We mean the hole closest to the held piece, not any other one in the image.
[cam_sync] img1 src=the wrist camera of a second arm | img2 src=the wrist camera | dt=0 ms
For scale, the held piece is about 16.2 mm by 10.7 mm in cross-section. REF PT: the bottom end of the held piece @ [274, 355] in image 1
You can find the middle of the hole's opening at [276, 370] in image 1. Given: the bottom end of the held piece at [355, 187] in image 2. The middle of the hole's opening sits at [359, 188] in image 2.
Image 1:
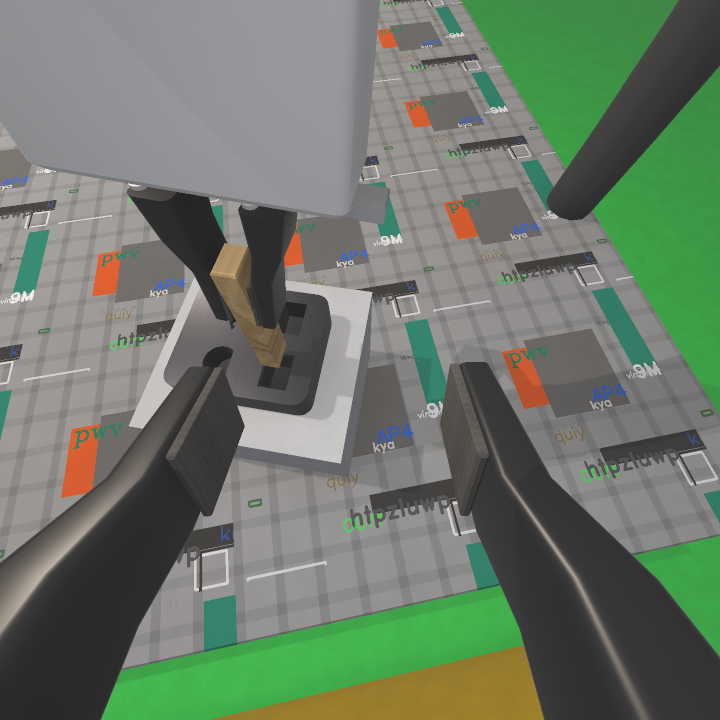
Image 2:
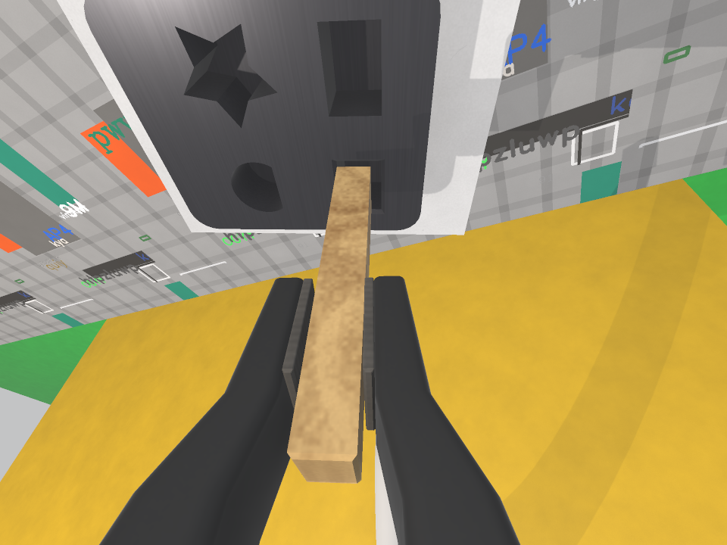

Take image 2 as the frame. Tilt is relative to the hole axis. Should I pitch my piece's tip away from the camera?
No.
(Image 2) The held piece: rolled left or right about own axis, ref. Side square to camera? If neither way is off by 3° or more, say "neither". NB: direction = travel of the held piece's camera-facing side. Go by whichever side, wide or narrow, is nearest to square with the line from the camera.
left
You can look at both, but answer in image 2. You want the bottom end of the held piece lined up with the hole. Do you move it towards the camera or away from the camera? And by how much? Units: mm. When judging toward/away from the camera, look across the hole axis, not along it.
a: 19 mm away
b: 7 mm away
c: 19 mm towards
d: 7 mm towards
b
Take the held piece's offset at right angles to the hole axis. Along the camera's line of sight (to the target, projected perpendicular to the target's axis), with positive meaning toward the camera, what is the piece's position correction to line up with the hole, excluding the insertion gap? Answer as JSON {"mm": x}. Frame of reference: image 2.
{"mm": -7}
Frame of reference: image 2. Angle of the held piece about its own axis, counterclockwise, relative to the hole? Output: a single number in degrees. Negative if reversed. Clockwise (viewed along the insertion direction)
-1
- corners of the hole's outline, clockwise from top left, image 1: [268, 353], [292, 357], [283, 388], [259, 384]
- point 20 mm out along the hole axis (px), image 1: [267, 357]
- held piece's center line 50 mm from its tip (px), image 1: [253, 309]
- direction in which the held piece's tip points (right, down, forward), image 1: [-0.02, 0.43, 0.90]
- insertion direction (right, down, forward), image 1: [0.01, 0.40, 0.92]
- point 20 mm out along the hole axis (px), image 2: [355, 224]
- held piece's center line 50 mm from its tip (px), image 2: [343, 306]
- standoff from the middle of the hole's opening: 9 mm
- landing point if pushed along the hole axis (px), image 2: [357, 172]
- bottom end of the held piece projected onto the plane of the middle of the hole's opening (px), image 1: [278, 360]
